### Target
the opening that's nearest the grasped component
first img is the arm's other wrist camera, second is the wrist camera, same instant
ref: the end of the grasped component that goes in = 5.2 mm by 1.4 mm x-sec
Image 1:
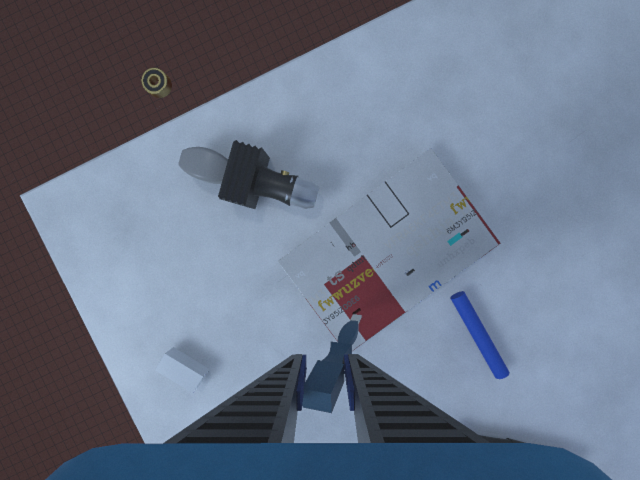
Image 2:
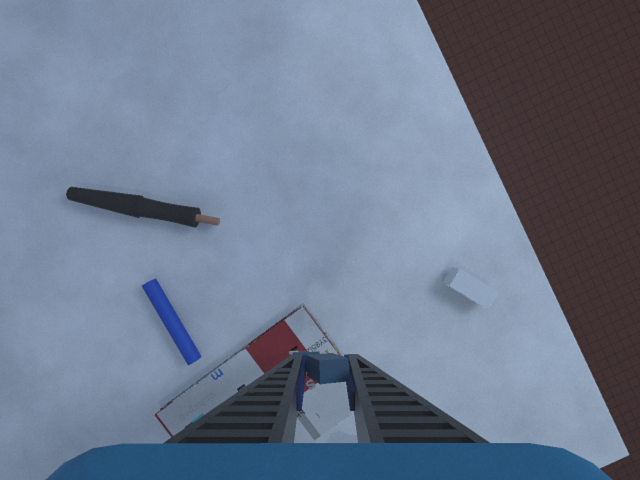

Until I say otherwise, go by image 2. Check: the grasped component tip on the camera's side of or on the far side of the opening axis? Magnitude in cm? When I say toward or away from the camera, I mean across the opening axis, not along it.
Camera's side, 0.1 cm
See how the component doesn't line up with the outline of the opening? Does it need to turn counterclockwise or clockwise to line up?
counterclockwise
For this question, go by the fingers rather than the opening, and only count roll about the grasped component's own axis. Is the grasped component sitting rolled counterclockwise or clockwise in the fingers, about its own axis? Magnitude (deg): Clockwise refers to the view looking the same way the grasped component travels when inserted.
Can't tell exactly from this view: probably between 22 degrees clockwise and 7 degrees counterclockwise. I'd look again from closer, or from another side.
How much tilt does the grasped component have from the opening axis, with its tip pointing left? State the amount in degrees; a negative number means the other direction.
14
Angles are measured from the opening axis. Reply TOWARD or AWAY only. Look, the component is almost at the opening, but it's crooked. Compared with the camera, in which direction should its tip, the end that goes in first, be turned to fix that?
TOWARD
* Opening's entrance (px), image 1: [356, 311]
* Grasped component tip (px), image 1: [357, 315]
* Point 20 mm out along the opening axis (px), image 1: [359, 319]
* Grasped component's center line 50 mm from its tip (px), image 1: [334, 362]
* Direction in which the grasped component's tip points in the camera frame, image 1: [0.31, -0.26, 0.91]
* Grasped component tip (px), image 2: [293, 352]
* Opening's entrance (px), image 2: [293, 349]
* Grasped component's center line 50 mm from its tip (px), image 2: [315, 362]
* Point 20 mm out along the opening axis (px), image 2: [290, 361]
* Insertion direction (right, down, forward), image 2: [0.01, -0.03, 1.00]
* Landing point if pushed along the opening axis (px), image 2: [294, 348]
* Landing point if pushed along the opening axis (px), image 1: [356, 312]
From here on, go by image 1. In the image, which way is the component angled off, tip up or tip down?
Tip up
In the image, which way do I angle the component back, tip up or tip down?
Tip down
